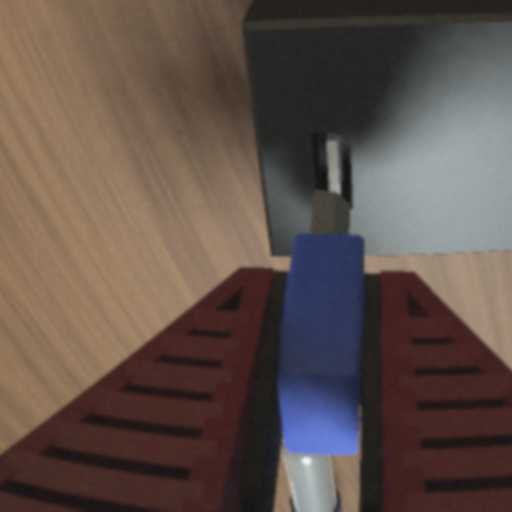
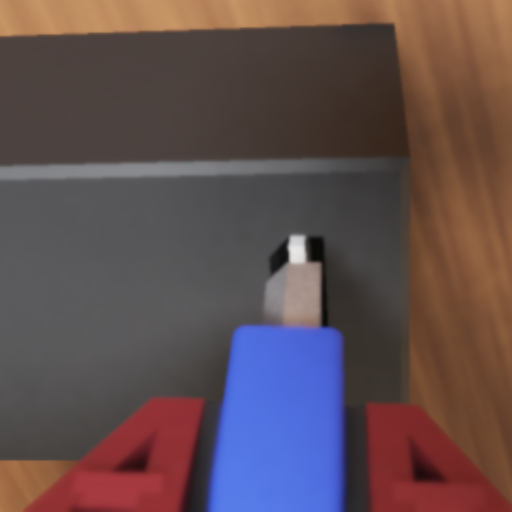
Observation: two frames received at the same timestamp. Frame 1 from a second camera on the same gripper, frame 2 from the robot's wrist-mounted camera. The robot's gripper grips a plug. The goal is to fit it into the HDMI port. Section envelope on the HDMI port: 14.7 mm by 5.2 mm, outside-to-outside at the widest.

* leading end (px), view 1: [332, 231]
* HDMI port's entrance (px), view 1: [333, 178]
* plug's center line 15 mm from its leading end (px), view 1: [327, 316]
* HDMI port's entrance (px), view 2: [299, 298]
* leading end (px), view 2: [294, 326]
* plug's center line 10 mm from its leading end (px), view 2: [288, 412]
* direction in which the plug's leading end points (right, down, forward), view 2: [0.05, -0.45, 0.89]
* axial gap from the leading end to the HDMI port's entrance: 7.6 mm
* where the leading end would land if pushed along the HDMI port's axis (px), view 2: [297, 270]
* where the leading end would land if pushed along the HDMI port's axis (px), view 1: [334, 198]
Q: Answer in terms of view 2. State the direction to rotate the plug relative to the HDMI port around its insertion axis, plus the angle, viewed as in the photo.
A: counterclockwise, 2.7°
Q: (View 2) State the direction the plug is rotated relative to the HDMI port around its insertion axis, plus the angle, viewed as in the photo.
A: clockwise, 2.7°
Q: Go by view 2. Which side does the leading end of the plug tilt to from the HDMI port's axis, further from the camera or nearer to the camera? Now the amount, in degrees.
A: 2.3 degrees further
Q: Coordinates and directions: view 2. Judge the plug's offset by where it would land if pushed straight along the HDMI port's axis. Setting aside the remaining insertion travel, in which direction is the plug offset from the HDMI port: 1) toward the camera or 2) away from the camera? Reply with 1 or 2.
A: 1
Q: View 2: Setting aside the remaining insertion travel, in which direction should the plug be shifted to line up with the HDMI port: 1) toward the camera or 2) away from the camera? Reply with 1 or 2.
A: 2
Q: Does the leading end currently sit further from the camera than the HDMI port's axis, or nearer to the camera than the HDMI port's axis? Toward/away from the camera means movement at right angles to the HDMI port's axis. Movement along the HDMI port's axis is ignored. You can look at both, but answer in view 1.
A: further
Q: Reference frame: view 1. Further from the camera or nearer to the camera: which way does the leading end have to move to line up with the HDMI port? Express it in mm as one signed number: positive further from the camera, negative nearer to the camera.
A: -3.4
